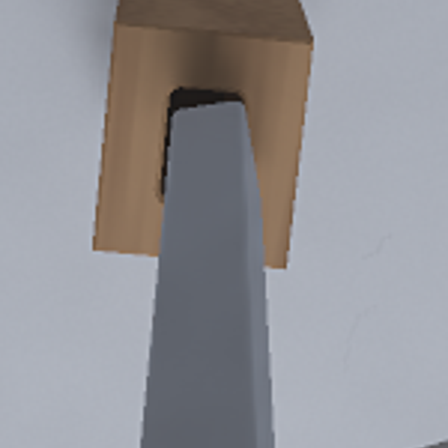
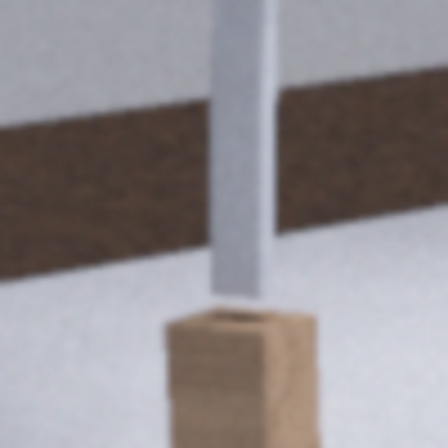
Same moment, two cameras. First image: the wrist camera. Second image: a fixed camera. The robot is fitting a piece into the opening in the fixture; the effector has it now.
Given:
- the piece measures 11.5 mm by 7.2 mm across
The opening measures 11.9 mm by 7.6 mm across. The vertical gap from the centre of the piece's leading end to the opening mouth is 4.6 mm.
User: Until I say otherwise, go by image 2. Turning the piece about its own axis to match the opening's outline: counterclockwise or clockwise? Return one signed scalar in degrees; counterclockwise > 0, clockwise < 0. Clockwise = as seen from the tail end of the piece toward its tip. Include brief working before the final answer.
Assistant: Across its tip, its midline runs from [214, 291] to [268, 296]
Matched to the opening, that would run from [218, 290] to [265, 298]
So it's rolled about 16° counterclockwise
Answer: -16
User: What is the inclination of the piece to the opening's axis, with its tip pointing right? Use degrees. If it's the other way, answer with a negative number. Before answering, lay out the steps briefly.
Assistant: Tip at [241, 294]
50 mm back along its center line: [243, 50]
If it were straight, that would be at [231, 48]
The difference has a component of 11.4 px right
At about 4.99 px/mm, that's 11.4 / 4.99 = 2.3 mm
Its tail end leans asin(2.3 / 50) = 3° that way, so its tip points left
Answer: -3
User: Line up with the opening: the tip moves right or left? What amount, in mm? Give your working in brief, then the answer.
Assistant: Tip at [241, 294], opening at [240, 317]
Gap along the axis ≈ 4.6 mm
Pushed straight in, it lands at [242, 316]
Its miss has a component of 2.0 px right
Scale that way ≈ 4.88 px/mm
Offset = 2.0 / 4.88 = 0.4 mm
Answer: left, 0.4 mm
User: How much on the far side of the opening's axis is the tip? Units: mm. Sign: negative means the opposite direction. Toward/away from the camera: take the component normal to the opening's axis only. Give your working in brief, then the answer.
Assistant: Image 2: tip at [241, 294], opening at [240, 317]
Image 1: tip at [216, 159], opening at [201, 147]
Let g be the gap along the axis, d the offset away from image 2's camera, and s the offset to the right in image 2
s ≈ 0.4 mm
In image 2 it looks 4.8 mm out along the axis: 0.98 g + 0.19 d = 4.8
In image 1 it looks 1.4 mm across the axis (right is positive): 0.9 d + 0.44 s = 1.4
Solving: g = 4.6 mm, d = 1.4 mm
Answer: 1.4
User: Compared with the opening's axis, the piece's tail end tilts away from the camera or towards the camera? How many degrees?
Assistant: towards, 3 degrees
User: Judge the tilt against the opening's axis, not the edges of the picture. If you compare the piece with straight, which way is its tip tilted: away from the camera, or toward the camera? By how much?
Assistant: Away from the camera, 3 degrees
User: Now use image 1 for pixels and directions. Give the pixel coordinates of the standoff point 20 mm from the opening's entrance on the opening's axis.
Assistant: [204, 220]
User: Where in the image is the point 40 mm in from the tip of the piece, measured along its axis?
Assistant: [213, 377]
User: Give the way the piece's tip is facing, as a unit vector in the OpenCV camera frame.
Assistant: [0.03, -0.23, 0.97]
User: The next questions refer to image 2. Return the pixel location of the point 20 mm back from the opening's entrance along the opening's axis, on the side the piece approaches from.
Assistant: [236, 220]
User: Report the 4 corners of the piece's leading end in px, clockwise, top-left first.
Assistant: [209, 295], [220, 288], [273, 292], [263, 300]
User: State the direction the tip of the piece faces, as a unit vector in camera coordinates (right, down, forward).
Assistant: [-0.01, 0.95, 0.31]
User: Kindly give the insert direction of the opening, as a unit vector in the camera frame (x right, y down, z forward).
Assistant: [0.03, 0.97, 0.25]
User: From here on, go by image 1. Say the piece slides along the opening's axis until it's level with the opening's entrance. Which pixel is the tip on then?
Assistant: [215, 144]
